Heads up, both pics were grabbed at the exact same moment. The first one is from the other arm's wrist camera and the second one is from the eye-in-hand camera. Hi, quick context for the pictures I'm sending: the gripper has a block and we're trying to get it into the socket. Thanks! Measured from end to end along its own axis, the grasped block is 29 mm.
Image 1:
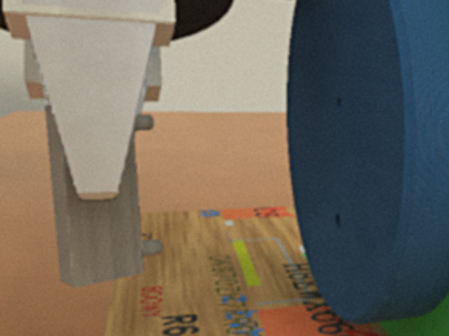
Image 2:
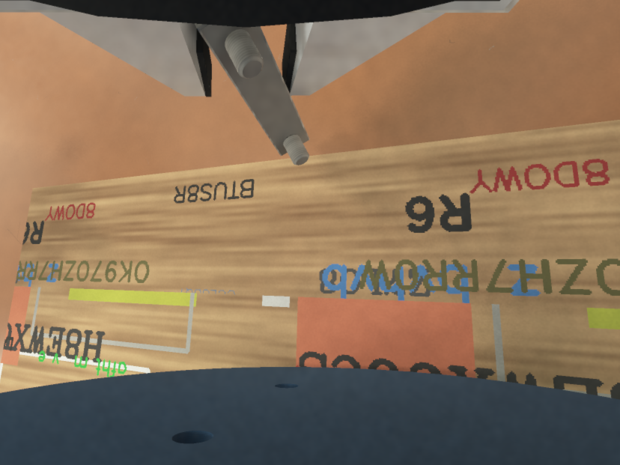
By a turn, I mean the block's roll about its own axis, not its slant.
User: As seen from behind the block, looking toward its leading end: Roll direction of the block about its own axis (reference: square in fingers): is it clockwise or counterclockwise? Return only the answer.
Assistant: Clockwise

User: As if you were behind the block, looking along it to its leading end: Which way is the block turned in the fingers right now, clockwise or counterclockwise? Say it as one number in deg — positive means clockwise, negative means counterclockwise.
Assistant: 22

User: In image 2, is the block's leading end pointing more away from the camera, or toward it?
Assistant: Toward

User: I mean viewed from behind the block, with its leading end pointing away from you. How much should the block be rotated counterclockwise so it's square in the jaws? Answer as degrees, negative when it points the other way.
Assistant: 22
